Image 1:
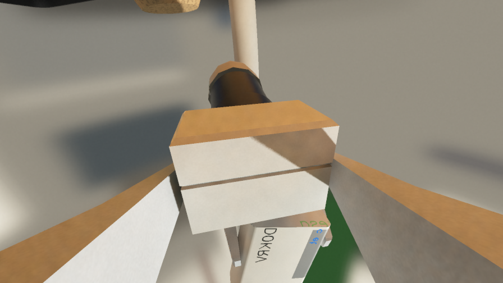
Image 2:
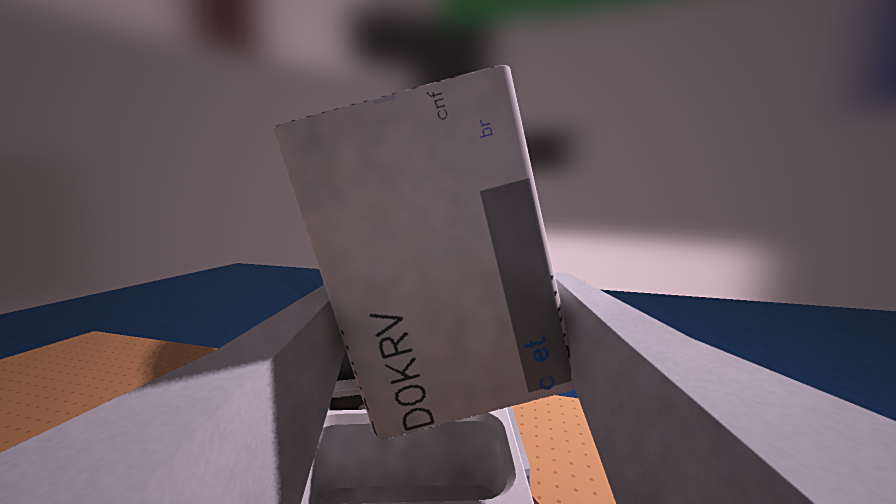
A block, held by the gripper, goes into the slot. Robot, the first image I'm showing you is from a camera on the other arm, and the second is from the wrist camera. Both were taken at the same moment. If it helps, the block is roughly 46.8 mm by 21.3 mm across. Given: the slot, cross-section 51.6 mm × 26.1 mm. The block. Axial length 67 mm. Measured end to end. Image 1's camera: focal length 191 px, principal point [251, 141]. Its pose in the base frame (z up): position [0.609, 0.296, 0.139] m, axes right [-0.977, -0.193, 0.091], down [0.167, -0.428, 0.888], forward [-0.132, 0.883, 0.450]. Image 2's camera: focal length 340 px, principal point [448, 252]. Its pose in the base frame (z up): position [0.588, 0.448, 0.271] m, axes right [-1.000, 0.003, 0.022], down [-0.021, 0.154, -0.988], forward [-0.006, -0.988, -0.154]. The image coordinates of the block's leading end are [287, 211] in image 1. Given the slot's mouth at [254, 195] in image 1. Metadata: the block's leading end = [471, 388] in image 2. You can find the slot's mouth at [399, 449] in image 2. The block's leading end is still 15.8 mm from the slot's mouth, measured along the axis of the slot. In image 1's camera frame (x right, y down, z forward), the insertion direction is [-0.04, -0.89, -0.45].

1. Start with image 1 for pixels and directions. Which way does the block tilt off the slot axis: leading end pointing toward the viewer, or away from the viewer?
Away

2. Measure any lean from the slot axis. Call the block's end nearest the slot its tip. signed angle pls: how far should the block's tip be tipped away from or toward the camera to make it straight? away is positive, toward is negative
-4°

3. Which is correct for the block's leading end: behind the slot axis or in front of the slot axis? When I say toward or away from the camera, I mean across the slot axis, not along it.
Behind

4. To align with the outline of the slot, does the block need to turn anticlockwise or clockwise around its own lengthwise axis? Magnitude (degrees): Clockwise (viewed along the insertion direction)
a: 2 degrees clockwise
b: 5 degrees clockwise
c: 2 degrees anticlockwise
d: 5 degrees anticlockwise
a

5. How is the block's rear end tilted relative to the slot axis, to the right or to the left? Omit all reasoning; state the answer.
Left

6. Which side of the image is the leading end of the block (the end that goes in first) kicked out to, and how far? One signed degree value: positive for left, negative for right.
-13°

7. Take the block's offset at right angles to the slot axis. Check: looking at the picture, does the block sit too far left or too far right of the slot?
Too far right

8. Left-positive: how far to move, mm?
18 mm

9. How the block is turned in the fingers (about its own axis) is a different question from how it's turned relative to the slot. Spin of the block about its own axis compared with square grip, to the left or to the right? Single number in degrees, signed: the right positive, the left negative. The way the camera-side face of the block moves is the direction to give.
-2

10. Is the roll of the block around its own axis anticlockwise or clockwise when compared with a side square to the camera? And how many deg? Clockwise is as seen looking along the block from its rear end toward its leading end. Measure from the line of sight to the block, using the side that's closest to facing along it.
Clockwise, 32 degrees
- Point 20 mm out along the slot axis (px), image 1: [255, 222]
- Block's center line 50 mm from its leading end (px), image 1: [268, 266]
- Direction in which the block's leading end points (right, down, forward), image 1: [0.18, -0.90, -0.41]
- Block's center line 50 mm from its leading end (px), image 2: [417, 187]
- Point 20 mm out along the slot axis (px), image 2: [394, 375]
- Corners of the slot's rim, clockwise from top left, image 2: [316, 418], [494, 414], [511, 491], [269, 497]
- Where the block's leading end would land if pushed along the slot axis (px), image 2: [472, 446]
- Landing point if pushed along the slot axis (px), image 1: [288, 189]

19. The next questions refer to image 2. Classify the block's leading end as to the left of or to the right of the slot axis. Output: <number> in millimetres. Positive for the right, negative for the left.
+19

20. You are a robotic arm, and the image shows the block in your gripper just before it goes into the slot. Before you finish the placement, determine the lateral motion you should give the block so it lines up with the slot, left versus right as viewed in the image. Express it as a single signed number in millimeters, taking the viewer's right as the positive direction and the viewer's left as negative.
-19 mm
